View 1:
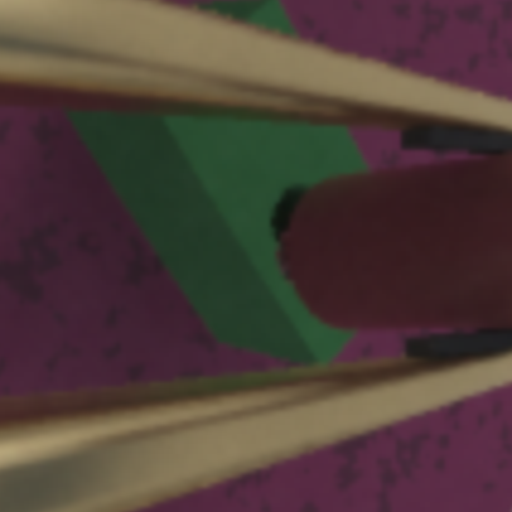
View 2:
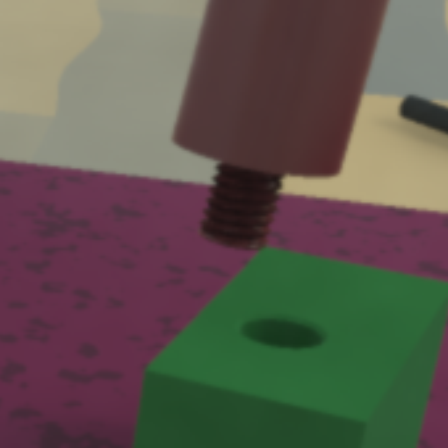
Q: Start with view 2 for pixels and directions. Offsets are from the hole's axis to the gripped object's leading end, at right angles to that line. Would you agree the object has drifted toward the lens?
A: No
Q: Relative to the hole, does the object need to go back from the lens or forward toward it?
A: Forward toward the lens, 3.8 mm.
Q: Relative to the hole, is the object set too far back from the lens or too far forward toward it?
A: Too far back from the lens, 3.8 mm.
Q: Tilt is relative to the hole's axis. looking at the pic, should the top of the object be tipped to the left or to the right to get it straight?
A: left
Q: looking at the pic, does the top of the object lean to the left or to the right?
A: right
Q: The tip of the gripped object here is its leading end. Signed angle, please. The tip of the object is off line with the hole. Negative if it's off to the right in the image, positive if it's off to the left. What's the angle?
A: 5°
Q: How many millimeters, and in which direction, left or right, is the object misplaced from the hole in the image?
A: 8.8 mm, left
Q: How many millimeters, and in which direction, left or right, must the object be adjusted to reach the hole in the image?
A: 8.8 mm, right
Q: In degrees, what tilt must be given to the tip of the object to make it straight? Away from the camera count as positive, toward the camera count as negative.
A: +6°
